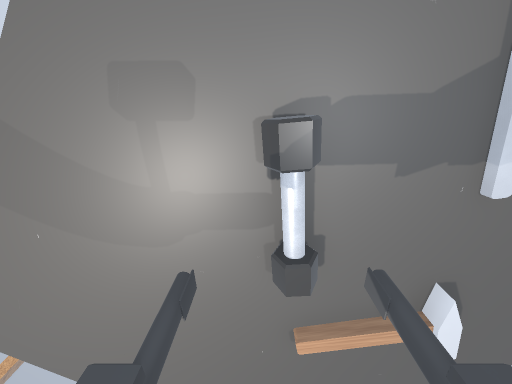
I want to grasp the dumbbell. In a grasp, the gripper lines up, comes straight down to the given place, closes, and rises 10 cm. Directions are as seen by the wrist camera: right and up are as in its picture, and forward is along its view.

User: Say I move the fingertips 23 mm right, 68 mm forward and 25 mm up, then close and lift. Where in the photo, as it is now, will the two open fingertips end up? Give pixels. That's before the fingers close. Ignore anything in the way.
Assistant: (241, 222) and (351, 220)

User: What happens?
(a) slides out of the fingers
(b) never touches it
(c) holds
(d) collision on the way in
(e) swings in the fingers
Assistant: b
